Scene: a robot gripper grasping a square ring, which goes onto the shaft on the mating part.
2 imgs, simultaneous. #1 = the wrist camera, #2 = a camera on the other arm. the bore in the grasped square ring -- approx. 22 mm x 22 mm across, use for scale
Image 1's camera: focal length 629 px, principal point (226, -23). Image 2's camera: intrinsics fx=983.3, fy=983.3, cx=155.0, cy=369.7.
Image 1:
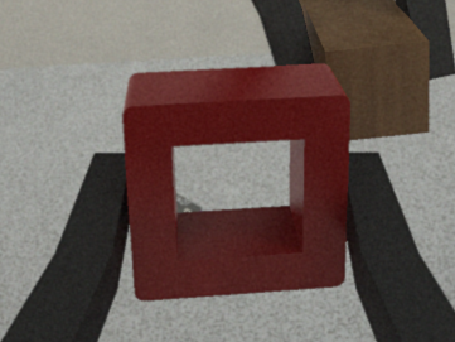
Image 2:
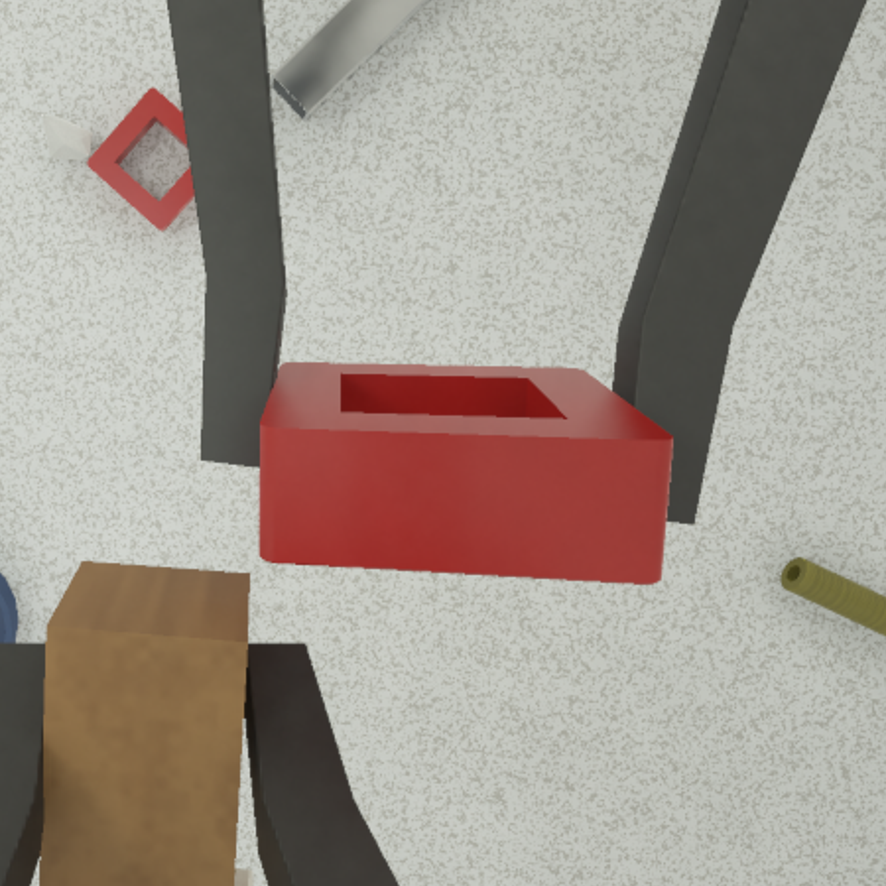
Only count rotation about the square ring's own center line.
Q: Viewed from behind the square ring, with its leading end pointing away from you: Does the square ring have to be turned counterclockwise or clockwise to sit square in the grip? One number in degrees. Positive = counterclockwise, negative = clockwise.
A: 0
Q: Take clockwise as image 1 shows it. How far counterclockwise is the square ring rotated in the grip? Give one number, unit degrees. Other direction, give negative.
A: 0
